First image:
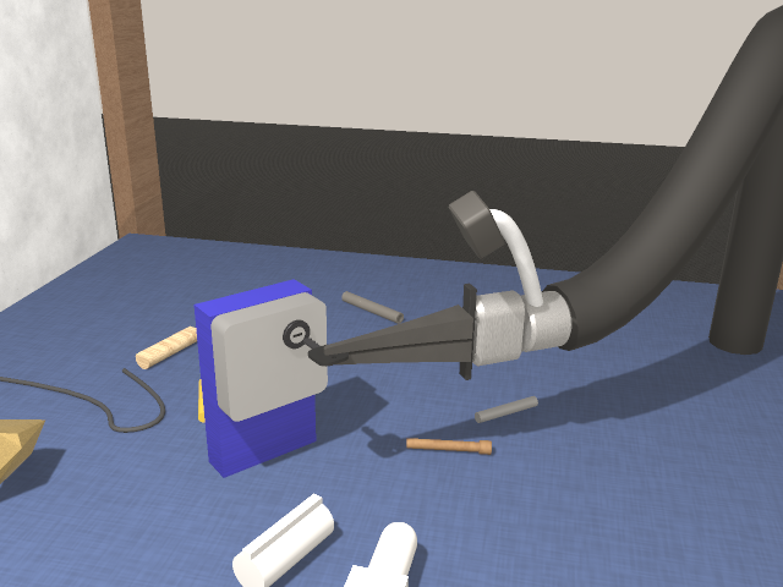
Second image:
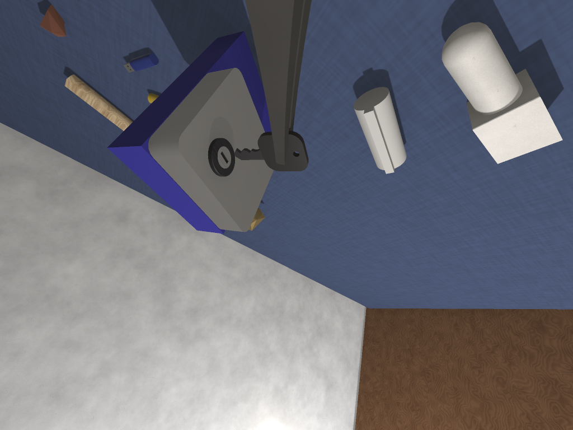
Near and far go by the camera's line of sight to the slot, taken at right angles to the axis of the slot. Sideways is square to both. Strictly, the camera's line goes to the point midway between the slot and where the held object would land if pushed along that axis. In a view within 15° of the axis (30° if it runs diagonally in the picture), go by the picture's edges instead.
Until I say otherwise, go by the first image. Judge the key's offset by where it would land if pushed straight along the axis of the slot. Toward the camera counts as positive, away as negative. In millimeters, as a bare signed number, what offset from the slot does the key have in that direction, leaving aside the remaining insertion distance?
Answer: -2.0
